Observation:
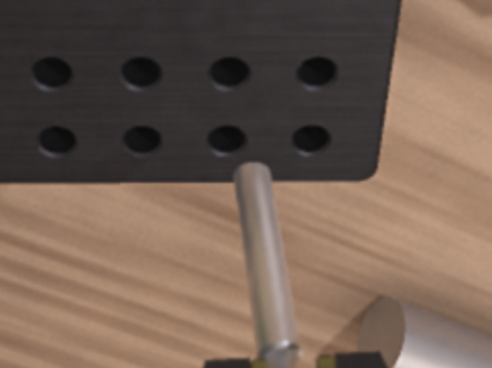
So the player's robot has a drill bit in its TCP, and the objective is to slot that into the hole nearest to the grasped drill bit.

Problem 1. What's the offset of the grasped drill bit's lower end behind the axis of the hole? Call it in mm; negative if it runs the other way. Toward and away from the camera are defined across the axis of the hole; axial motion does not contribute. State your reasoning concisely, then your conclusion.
Leading end at (251, 173), hole at (229, 74)
Gap along the axis ≈ 22.4 mm
Pushed straight in, it lands at (240, 59)
Its miss has a component of 13.8 px toward the viewer
Scale that way ≈ 5.66 px/mm
Offset = 13.8 / 5.66 = 2.4 mm
Answer: -2.4
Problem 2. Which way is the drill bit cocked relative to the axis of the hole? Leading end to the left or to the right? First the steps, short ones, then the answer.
Leading end at (251, 173)
20 mm back along its center line: (273, 316)
If it were straight, that would be at (265, 312)
The difference has a component of 7.9 px to the right
At about 9.76 px/mm, that's 7.9 / 9.76 = 0.8 mm
Its rear end leans asin(0.8 / 20) = 2° that way, so its leading end points to the left
Answer: Left
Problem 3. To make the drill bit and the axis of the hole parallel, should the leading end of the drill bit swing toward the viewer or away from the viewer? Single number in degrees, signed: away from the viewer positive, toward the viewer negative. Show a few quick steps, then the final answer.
Leading end at (251, 173)
20 mm back along its center line: (273, 316)
If it were straight, that would be at (265, 312)
The difference has a component of 5.2 px away from the viewer
At about 6.52 px/mm, that's 5.2 / 6.52 = 0.8 mm
Its rear end leans asin(0.8 / 20) = 2° that way, so its leading end points toward the viewer
Answer: 2
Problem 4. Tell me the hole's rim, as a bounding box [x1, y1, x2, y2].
[210, 59, 248, 88]
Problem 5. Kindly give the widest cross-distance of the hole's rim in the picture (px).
38 px
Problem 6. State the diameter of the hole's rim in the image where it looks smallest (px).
30 px
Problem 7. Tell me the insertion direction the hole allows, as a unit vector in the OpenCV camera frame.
[-0.03, -0.50, 0.87]
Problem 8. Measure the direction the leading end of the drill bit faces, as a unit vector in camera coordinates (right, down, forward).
[-0.08, -0.53, 0.85]
